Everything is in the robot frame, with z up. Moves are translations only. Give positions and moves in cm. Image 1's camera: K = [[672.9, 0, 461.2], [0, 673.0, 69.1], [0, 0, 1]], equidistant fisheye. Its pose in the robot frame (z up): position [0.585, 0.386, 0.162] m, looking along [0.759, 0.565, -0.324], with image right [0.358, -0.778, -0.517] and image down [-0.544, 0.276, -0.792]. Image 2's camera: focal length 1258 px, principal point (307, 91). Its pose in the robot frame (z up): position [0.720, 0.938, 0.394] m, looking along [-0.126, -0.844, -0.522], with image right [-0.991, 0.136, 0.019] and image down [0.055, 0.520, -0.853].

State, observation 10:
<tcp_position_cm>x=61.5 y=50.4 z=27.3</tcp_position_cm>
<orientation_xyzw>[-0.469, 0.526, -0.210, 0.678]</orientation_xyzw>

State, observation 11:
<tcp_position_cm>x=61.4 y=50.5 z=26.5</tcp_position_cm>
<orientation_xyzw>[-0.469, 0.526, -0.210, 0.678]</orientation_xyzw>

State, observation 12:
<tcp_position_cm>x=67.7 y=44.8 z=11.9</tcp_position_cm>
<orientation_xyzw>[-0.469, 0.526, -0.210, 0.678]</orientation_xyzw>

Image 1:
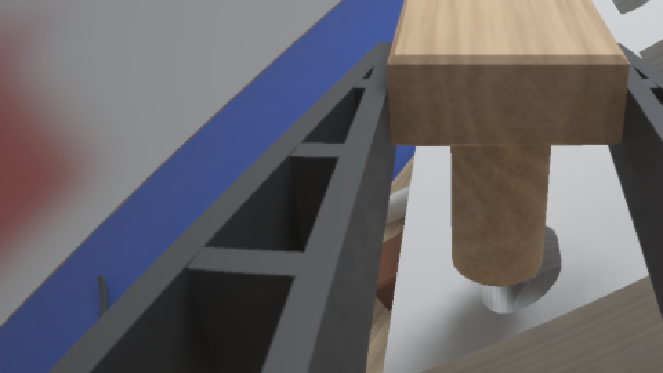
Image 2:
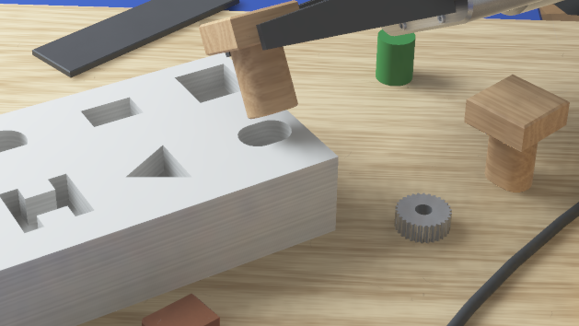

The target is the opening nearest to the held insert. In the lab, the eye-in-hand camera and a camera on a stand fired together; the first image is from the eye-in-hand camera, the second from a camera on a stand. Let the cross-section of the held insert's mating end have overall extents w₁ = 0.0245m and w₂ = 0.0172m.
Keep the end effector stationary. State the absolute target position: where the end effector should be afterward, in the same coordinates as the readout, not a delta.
x=67.7 y=44.8 z=11.9
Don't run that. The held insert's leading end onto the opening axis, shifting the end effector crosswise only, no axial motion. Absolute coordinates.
x=68.1 y=45.0 z=11.9
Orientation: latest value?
[-0.469, 0.526, -0.210, 0.678]
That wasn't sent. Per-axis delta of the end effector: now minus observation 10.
x=6.2 y=-5.6 z=-15.4
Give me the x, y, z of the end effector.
x=67.7 y=44.8 z=11.9
